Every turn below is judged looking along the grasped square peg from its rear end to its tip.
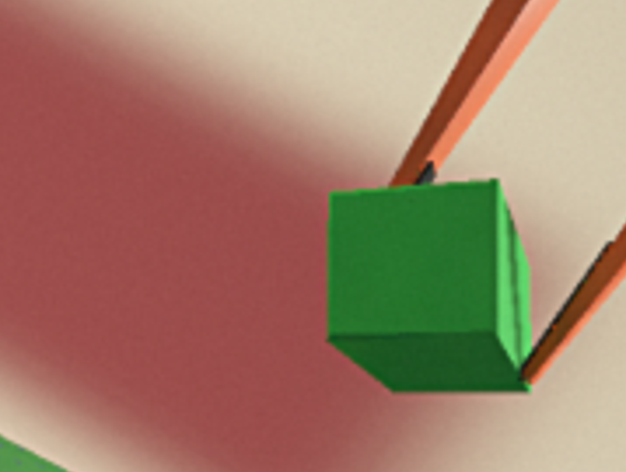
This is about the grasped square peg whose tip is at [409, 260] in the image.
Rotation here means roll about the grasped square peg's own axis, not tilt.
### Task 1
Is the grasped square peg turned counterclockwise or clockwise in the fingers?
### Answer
Clockwise
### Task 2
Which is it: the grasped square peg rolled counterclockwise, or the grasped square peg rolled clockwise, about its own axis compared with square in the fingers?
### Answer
Clockwise
